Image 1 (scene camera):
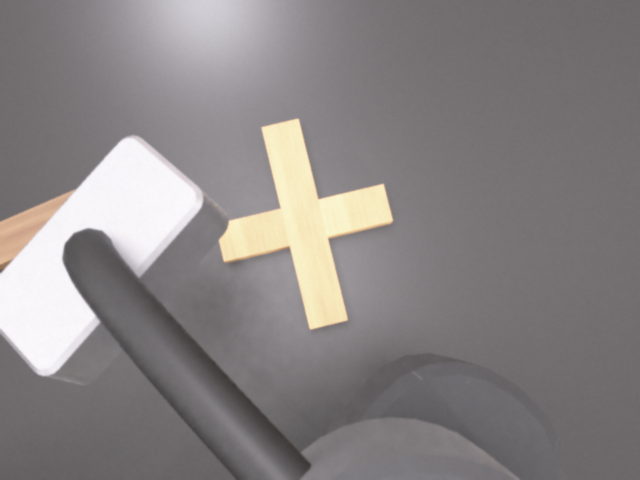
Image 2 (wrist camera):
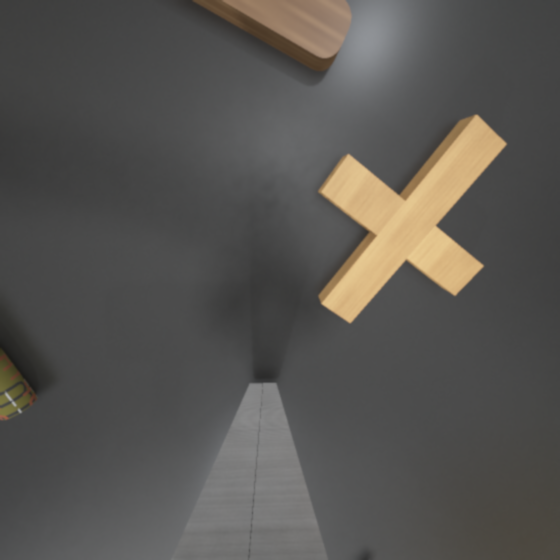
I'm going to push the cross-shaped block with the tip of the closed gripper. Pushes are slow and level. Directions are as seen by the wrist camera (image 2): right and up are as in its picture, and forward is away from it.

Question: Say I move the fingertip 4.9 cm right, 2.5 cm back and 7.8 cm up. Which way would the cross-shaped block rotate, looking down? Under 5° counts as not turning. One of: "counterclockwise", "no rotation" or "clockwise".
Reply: clockwise
